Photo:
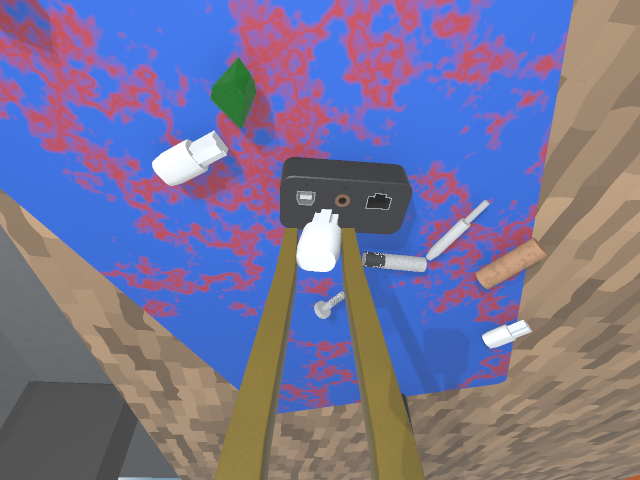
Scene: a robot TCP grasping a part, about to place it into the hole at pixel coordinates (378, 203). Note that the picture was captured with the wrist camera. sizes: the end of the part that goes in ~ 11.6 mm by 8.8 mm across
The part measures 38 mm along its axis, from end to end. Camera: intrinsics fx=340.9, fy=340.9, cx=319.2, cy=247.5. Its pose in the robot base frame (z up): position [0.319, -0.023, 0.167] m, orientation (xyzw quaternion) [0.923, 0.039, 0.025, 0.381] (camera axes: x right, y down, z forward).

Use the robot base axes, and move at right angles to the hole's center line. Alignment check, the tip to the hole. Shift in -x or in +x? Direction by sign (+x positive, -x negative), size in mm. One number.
29.1
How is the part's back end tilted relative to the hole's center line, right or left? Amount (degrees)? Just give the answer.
left, 6°
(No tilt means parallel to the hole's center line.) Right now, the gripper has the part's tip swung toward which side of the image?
Right
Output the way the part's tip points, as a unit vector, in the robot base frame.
[0.17, -0.22, -0.96]
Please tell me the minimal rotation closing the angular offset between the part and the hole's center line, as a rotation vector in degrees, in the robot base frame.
[13, 10, 0]
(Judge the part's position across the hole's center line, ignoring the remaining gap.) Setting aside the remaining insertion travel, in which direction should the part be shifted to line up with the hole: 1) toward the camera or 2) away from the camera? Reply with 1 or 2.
2
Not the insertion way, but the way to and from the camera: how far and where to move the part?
8.6 mm farther from the camera
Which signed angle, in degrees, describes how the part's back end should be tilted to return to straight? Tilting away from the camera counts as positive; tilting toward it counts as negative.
+15°
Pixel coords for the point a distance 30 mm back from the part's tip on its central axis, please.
(318, 250)
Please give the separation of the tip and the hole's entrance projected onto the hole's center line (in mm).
17.3 mm
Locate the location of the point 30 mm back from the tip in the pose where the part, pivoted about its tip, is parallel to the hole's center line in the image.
(328, 263)
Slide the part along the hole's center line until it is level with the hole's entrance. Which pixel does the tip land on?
(325, 198)
